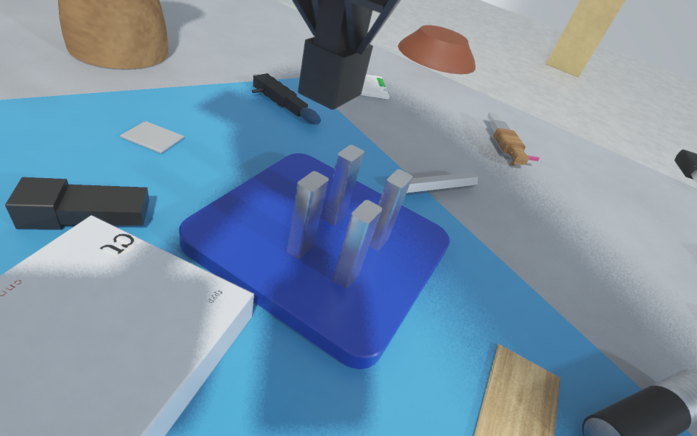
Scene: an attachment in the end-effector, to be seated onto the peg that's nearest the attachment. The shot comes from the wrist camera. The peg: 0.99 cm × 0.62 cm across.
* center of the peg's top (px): x=313, y=181
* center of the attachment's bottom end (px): x=330, y=93
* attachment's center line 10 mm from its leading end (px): x=337, y=56
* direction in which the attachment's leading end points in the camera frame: [-0.21, 0.73, 0.65]
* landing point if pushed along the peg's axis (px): x=313, y=180
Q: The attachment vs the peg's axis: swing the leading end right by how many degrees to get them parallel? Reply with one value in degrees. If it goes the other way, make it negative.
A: 0.2
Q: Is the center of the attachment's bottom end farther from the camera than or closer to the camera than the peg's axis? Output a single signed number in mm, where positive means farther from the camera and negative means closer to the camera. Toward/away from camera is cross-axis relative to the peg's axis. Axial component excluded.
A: 0.1
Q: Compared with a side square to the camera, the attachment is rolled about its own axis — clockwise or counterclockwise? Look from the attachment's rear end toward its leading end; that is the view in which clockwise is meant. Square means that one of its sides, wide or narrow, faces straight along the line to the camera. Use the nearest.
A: clockwise
